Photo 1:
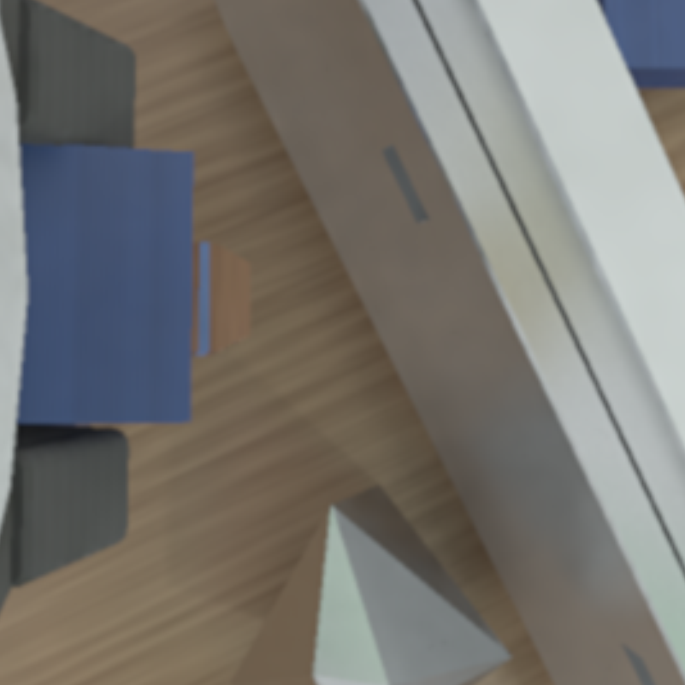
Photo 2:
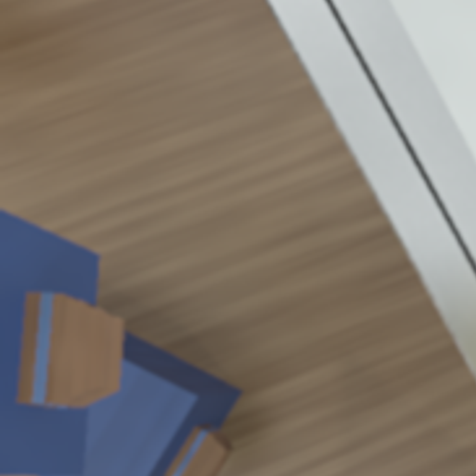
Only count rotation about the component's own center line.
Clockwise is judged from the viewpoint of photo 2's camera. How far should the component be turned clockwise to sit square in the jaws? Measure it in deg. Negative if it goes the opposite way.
-7.7
